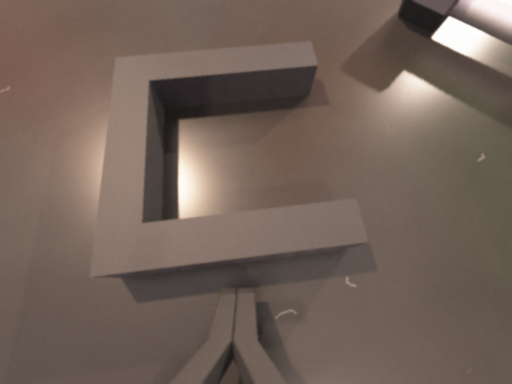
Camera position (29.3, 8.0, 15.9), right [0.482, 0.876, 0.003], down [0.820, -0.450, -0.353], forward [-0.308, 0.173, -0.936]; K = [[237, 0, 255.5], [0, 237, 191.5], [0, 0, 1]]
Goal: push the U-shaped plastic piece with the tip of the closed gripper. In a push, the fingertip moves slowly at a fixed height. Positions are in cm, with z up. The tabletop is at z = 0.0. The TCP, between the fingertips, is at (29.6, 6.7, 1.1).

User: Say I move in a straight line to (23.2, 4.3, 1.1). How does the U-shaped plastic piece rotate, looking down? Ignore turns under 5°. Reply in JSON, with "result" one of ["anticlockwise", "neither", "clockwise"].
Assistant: {"result": "clockwise"}

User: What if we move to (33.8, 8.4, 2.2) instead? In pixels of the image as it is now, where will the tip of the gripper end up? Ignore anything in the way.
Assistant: (306, 364)

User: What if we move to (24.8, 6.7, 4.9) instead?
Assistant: (186, 208)

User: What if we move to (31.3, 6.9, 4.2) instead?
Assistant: (255, 340)

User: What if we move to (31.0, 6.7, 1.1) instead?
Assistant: (249, 323)

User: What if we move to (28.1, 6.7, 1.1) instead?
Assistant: (225, 273)

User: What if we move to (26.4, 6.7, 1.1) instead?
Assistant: (213, 248)
